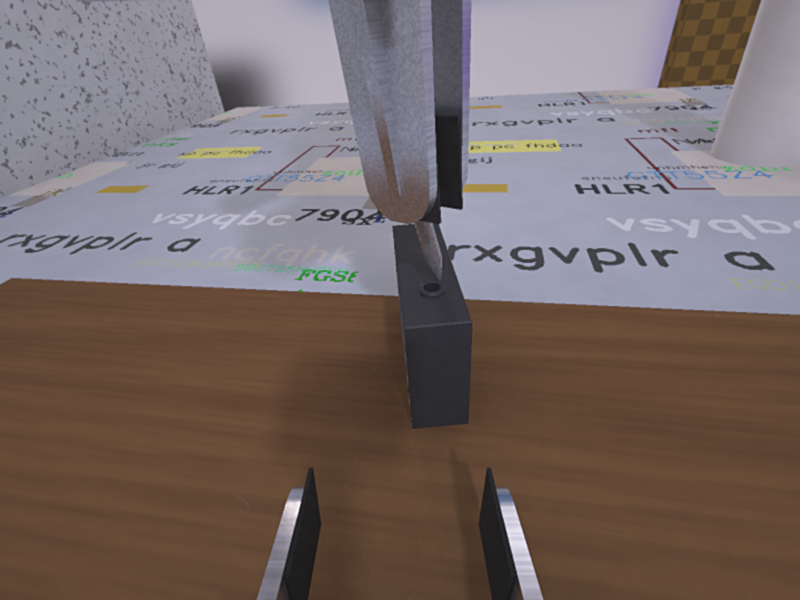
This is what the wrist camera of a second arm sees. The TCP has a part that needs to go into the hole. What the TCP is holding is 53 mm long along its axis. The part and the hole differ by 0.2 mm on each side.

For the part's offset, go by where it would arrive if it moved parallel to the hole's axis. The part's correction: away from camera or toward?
Toward the camera.

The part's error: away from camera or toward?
Away from the camera.

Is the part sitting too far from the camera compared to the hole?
Yes

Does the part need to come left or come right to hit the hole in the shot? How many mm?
Left, 2.7 mm

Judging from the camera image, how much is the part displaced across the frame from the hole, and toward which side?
2.7 mm toward the right

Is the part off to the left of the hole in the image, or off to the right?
It's off to the right.

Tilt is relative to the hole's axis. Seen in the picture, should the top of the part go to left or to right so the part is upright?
right

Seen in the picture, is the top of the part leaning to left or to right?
left
